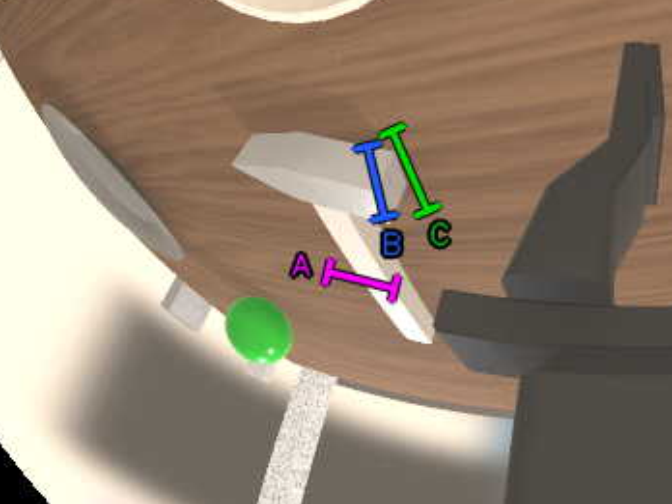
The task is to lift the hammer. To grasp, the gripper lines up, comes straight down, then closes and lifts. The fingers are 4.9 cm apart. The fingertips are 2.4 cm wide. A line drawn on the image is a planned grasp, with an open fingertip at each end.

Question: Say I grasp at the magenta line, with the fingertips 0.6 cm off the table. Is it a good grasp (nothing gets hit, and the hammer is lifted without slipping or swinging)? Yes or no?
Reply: No
